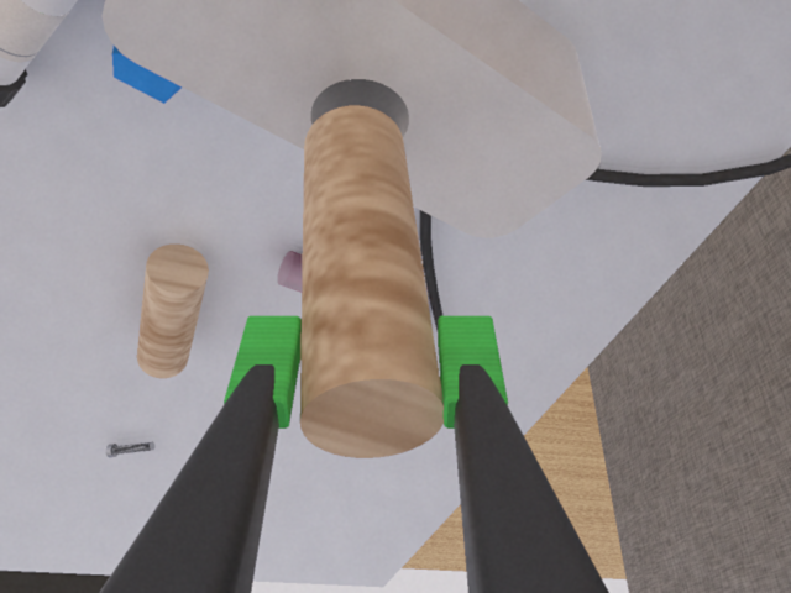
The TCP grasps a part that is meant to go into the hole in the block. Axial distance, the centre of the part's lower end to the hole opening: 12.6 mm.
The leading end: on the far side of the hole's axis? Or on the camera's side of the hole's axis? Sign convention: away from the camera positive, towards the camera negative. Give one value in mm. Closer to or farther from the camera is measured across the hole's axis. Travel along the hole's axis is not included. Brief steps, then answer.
Leading end at [354, 149], hole at [360, 119]
Gap along the axis ≈ 12.6 mm
Pushed straight in, it lands at [356, 116]
Its miss has a component of 3.1 px towards the camera
Scale that way ≈ 2.95 px/mm
Offset = 3.1 / 2.95 = 1.1 mm
So: -1.1

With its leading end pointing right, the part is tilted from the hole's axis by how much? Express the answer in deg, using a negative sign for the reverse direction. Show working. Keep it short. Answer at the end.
Leading end at [354, 149]
50 mm back along its center line: [364, 293]
If it were straight, that would be at [346, 314]
The difference has a component of 16.8 px right
At about 4.81 px/mm, that's 16.8 / 4.81 = 3.5 mm
Its rear end leans asin(3.5 / 50) = 4° that way, so its leading end points left
So: -4

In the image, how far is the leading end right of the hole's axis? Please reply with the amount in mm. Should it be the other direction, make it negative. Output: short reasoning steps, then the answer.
Leading end at [354, 149], hole at [360, 119]
Gap along the axis ≈ 12.6 mm
Pushed straight in, it lands at [356, 116]
Its miss has a component of 4.2 px left
Scale that way ≈ 3.78 px/mm
Offset = 4.2 / 3.78 = 1.1 mm
So: -1.1

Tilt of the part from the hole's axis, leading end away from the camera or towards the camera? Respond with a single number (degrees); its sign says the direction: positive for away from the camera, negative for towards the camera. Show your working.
If it were straight, the part would be seen about 43° from end-on
It's seen about 35° from end-on
Its rear end leans 43 - 35 = 8° towards the camera, so its leading end points away from the camera
So: 8

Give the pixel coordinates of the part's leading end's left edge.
[304, 148]

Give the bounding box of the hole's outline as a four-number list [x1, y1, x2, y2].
[311, 78, 409, 155]

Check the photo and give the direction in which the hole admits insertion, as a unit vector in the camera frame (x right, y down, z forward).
[0.00, -0.82, 0.57]

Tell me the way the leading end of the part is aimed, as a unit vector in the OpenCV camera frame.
[-0.08, -0.74, 0.67]

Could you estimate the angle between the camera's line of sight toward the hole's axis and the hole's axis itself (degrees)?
41 degrees

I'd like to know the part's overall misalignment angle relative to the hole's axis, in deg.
9 degrees
